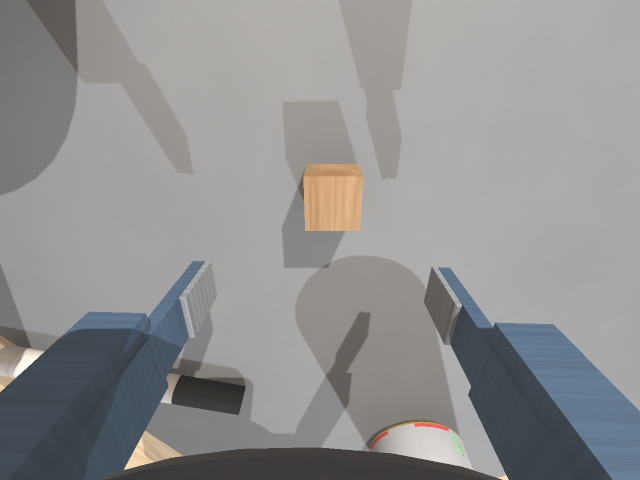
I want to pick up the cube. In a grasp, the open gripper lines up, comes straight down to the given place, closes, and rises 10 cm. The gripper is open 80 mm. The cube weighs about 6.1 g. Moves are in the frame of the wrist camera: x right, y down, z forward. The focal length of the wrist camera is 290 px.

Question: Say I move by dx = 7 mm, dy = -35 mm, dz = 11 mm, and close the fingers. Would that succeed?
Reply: Yes.

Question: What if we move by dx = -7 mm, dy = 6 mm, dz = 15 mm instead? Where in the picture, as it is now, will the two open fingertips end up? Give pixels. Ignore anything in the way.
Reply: (211, 289) and (398, 294)
